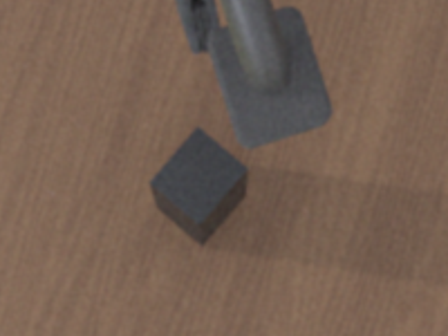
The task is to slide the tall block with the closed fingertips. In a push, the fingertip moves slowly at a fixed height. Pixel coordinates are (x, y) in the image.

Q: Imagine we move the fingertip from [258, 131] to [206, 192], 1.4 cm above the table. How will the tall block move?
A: It slides along with almost no turn.
